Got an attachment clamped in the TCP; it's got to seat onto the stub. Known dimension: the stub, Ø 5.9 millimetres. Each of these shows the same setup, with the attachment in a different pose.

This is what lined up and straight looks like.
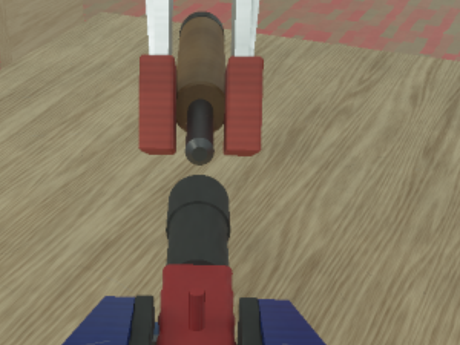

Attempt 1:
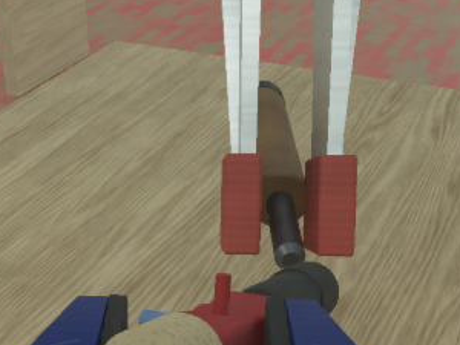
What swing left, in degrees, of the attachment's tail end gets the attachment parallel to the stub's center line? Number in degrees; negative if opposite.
-17
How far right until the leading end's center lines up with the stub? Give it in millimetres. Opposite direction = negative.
-2.4
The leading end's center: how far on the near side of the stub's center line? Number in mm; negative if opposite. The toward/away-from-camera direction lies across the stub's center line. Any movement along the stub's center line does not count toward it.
-2.3
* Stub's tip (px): [290, 260]
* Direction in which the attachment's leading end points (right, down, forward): [0.39, -0.13, 0.91]

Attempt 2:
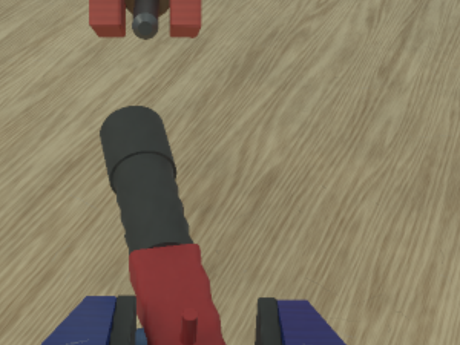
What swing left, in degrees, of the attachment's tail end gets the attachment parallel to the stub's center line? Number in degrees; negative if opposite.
12
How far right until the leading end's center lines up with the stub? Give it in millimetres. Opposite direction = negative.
1.2
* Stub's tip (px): [145, 28]
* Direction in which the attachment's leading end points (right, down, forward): [-0.20, -0.75, 0.63]

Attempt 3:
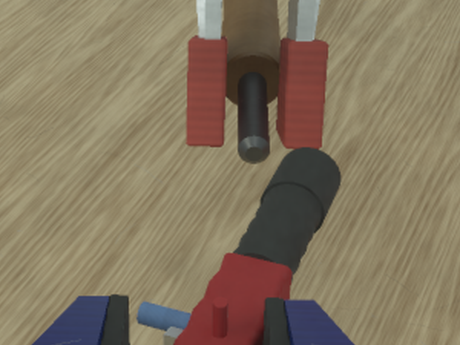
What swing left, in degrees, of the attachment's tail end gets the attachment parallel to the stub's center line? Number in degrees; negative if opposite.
-18
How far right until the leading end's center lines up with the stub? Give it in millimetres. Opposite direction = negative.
-9.5
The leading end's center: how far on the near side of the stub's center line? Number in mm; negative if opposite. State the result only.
1.7
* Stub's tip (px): [254, 154]
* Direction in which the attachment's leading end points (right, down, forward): [0.36, -0.59, 0.72]

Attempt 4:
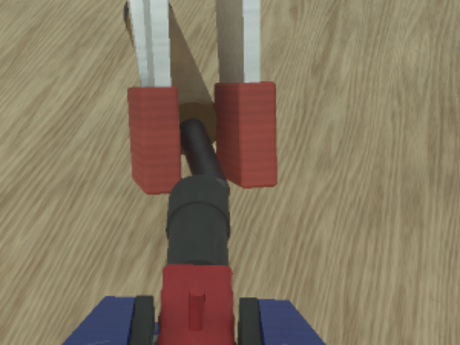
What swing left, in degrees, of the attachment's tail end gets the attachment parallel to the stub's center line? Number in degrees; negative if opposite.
-8
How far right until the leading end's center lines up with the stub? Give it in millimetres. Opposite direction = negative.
3.2
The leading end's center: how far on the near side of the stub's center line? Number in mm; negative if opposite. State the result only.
2.3
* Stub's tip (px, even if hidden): [215, 196]
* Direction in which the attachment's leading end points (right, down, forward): [0.02, -0.50, 0.87]

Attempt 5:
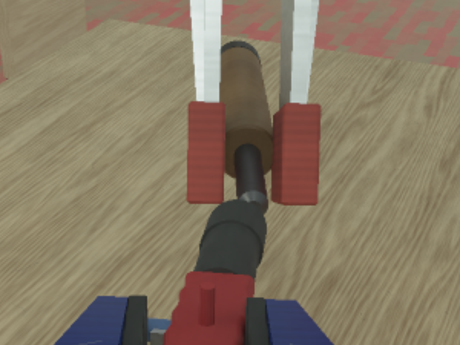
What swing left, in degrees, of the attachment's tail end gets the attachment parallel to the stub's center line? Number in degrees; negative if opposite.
-6
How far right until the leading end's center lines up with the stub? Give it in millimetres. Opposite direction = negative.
3.3
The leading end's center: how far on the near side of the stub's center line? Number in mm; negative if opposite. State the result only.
0.4
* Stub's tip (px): [253, 208]
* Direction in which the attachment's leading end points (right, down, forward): [0.14, -0.39, 0.91]

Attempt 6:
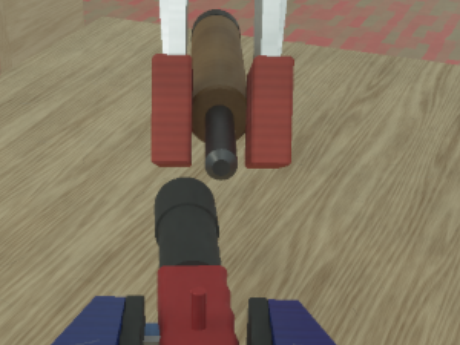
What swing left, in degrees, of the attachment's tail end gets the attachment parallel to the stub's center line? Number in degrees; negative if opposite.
3
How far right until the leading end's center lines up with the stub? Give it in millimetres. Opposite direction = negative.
6.4
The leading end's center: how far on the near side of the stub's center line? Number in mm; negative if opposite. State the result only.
-6.4
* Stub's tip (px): [221, 167]
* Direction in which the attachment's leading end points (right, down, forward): [-0.04, -0.49, 0.87]

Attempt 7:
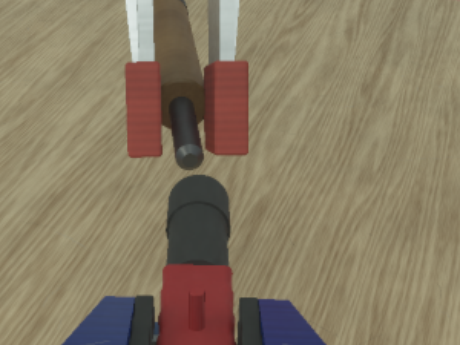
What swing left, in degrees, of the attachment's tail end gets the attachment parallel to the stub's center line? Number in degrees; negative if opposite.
-4
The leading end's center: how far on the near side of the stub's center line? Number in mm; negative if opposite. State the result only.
4.4
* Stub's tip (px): [190, 160]
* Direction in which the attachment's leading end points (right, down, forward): [0.02, -0.50, 0.87]
